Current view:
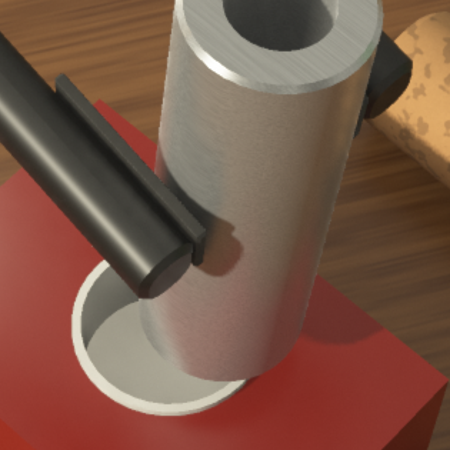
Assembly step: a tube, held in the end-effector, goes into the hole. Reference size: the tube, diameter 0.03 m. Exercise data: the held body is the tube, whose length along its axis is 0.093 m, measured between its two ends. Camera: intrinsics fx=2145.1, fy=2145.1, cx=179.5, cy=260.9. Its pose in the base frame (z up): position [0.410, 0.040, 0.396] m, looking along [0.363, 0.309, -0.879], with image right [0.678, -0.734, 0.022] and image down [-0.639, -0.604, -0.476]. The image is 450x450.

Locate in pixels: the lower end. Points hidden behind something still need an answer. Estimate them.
(221, 307)
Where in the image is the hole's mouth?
(169, 323)
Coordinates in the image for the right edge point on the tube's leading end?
(303, 314)
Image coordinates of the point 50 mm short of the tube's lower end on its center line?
(249, 160)
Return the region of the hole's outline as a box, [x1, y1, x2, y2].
[81, 246, 257, 403]
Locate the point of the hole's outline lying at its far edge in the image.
(174, 245)
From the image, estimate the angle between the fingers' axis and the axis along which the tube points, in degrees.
83°
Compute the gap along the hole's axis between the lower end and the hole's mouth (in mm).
8.8 mm
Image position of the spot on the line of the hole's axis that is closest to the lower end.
(170, 301)
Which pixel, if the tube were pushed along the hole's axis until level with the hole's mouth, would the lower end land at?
(219, 329)
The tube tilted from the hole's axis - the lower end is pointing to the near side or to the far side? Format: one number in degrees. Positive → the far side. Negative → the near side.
-1
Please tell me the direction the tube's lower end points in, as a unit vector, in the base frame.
[-0.05, 0.03, -1.00]
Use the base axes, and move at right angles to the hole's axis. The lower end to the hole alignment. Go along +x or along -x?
-x
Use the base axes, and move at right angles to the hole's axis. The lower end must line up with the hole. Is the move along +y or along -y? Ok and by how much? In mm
+y, 7.5 mm
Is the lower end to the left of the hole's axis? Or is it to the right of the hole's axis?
Right
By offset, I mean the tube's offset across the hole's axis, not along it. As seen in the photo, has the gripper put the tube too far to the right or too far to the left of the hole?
It has put it too far to the right.
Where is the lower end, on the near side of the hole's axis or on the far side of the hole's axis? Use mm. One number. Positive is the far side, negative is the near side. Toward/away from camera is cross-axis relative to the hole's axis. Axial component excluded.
-0.6
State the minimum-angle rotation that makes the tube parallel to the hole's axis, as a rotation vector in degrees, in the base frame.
[-2, -3, 0]
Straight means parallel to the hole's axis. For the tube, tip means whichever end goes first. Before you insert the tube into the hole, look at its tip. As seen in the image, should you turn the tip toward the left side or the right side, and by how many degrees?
The right side, 3 degrees
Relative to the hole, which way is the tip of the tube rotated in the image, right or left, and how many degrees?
Left, 3 degrees
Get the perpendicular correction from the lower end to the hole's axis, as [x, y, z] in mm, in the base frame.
[-5.4, 7.5, 0.0]
